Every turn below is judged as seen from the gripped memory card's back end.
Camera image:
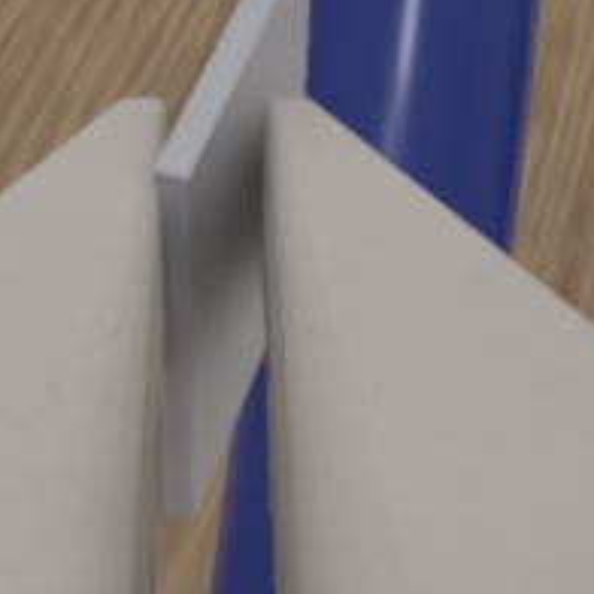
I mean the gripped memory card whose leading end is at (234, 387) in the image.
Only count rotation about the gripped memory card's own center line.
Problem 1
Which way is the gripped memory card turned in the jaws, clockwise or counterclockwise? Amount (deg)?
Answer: 18° clockwise
